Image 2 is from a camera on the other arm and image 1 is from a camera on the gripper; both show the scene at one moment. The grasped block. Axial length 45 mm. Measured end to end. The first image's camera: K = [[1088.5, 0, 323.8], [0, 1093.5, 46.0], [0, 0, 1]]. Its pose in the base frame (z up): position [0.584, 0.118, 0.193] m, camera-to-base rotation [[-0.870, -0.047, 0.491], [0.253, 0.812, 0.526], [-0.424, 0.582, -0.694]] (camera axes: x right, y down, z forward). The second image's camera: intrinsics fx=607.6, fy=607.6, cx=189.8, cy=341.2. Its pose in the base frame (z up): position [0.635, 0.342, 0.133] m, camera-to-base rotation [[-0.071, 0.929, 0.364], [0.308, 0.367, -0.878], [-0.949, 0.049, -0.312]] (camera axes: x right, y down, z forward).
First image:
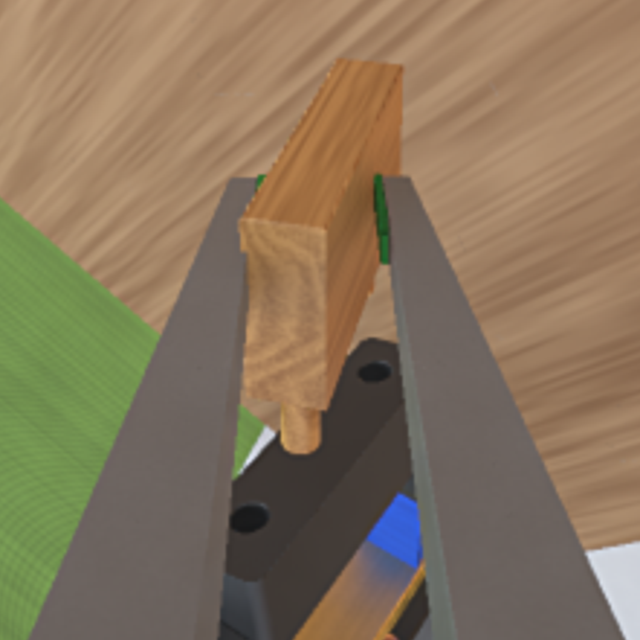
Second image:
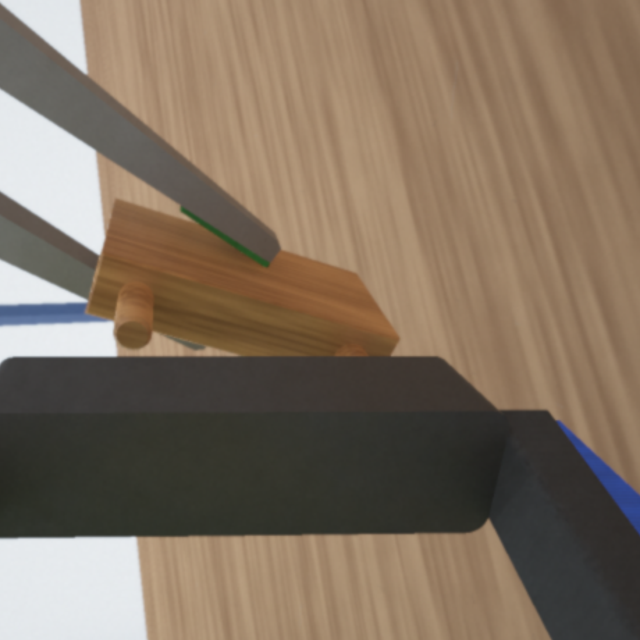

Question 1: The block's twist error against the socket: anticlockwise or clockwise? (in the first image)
The twist error is anticlockwise.

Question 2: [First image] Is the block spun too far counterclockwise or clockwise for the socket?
Counterclockwise

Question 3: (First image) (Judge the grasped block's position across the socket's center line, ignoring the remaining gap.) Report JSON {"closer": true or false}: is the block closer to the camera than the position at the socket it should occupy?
{"closer": false}

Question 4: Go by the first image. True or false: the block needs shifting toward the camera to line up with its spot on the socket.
True

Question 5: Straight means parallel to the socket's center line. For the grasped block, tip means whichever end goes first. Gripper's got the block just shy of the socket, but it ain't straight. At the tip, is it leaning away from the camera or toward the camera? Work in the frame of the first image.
Away

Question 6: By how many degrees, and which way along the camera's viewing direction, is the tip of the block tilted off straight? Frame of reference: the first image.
5.2° away from the camera

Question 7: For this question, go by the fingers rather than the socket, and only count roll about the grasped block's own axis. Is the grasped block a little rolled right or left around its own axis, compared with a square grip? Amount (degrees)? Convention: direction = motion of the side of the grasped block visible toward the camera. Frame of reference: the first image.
15.0° left

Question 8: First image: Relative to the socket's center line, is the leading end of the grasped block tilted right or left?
Left

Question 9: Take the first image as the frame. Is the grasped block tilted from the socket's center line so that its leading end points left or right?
Left
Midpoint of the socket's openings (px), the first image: (317,438)
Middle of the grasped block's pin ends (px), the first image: (332,359)
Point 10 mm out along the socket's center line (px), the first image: (309,389)
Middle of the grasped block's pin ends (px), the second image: (256,368)
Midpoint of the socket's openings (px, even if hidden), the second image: (228,416)
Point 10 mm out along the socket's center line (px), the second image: (222,386)
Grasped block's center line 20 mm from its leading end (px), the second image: (242,311)
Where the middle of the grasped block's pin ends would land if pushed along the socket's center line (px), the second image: (268,406)
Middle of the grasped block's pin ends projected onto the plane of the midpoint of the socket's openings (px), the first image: (341,421)

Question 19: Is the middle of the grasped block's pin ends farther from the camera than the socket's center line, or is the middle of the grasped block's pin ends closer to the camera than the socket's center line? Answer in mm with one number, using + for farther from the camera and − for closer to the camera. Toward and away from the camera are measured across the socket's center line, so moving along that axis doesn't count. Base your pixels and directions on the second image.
-0.1

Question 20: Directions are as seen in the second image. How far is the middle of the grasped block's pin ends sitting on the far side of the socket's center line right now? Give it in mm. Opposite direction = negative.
-0.1
